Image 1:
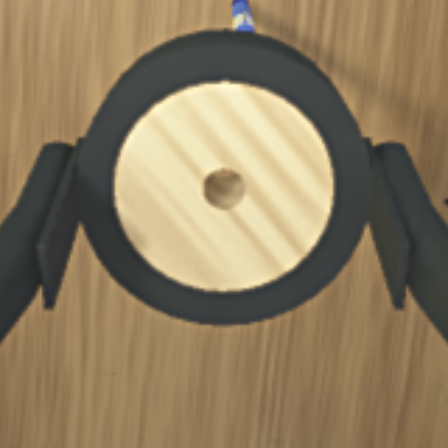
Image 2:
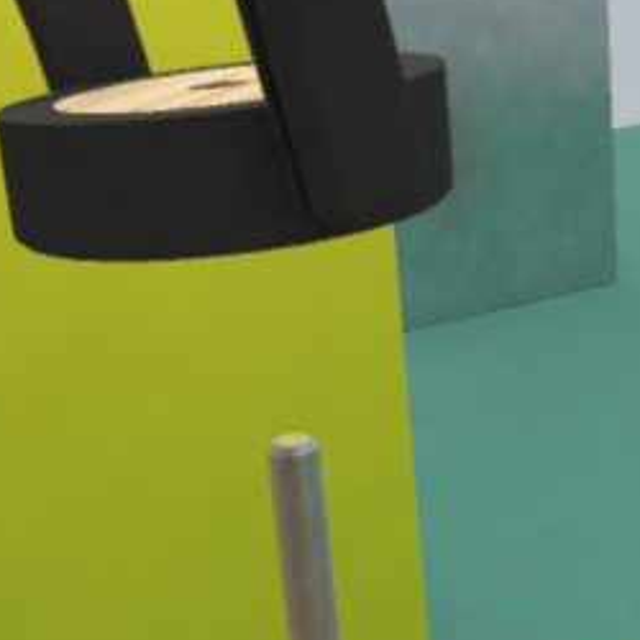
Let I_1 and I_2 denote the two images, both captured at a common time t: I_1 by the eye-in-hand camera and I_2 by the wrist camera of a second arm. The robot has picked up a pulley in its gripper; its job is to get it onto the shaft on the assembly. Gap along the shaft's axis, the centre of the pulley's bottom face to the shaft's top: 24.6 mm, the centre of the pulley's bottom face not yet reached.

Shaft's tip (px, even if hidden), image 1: (257, 115)
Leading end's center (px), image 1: (223, 158)
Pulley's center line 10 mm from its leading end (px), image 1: (223, 180)
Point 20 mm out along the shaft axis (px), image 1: (262, 148)
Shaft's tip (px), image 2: (291, 439)
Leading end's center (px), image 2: (233, 210)
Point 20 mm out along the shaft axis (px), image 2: (272, 261)
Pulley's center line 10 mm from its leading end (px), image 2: (222, 117)
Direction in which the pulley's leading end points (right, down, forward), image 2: [0.11, 0.94, 0.33]
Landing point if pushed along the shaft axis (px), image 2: (258, 425)
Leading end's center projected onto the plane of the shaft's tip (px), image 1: (223, 115)
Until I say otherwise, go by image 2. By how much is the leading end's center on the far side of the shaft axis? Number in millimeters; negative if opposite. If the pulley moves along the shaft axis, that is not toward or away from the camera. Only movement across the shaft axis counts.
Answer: 6.3
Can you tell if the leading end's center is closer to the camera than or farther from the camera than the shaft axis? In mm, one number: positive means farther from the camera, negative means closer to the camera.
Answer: 6.3
